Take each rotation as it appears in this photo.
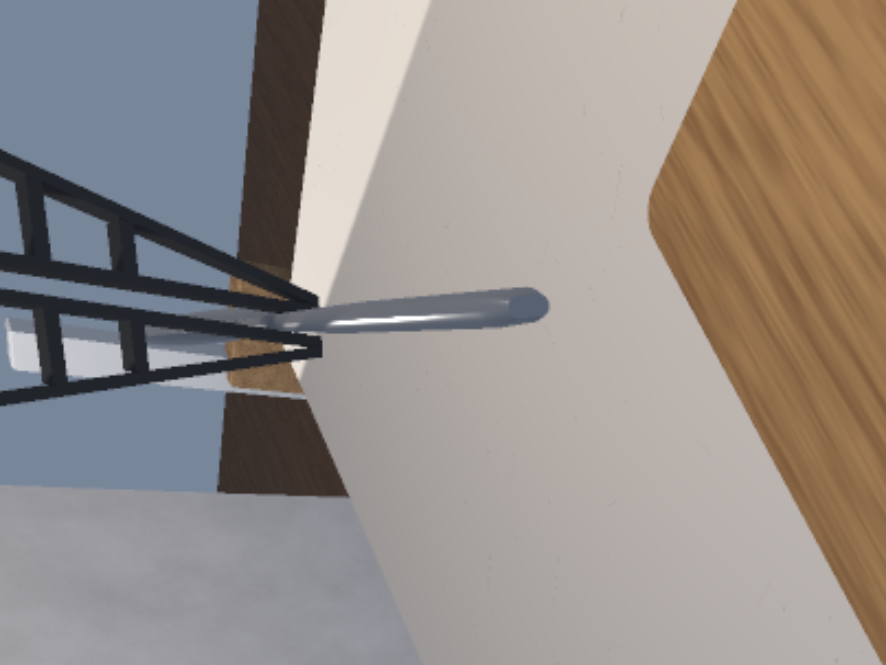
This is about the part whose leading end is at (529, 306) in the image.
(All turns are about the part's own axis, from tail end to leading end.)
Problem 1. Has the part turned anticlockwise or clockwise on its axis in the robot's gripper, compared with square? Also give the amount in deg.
anticlockwise, 17 deg
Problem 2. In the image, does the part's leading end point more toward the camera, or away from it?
toward
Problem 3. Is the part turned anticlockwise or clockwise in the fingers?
anticlockwise
